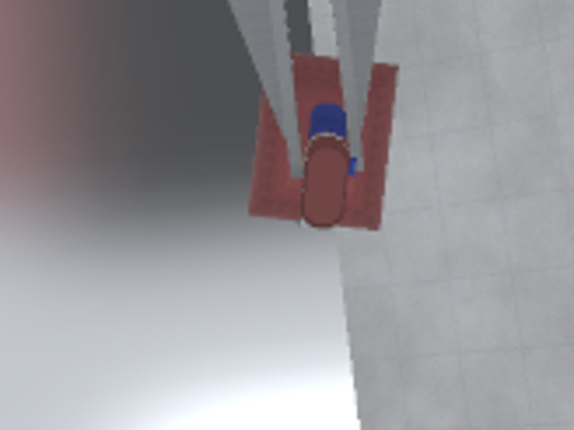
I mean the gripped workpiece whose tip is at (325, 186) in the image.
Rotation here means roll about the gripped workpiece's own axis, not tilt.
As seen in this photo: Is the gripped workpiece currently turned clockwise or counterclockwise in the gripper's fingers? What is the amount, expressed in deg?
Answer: clockwise, 14°
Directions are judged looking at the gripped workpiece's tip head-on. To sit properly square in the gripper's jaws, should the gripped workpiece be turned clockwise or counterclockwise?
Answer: counterclockwise
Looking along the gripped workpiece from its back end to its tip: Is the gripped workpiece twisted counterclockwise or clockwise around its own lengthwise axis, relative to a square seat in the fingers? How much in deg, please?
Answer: counterclockwise, 14°
